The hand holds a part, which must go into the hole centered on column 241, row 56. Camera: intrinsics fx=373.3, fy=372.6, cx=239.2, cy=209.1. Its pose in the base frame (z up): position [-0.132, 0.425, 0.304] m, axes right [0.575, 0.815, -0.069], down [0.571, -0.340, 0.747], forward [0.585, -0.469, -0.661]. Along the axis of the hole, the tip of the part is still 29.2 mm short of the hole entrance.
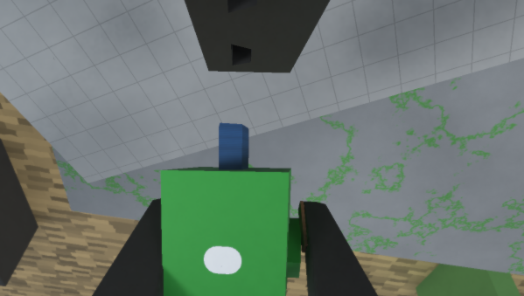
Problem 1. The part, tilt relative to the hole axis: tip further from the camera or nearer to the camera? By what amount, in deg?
nearer, 1°

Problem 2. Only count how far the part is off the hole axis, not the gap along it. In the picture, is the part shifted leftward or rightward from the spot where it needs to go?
It's shifted leftward.

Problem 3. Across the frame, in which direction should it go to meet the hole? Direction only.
right

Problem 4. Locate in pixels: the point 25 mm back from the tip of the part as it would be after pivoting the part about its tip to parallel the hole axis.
(234, 197)

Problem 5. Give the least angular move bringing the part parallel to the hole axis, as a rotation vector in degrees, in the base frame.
[0, -1, 0]

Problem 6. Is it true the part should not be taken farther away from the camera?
No

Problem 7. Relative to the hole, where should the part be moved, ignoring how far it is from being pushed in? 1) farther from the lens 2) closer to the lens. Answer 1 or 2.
1

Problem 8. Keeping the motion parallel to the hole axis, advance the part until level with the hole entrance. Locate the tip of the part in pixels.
(238, 38)

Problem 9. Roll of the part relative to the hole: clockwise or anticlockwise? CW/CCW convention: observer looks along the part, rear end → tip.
anticlockwise

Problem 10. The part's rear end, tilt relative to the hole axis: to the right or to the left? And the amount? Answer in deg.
right, 1°

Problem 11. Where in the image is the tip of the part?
(236, 126)

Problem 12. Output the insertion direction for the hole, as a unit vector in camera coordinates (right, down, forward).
[0.02, -0.99, -0.12]

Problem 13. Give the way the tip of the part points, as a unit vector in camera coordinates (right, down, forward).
[0.01, -0.99, -0.14]

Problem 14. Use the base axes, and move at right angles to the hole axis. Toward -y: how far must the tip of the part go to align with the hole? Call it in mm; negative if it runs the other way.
8.0
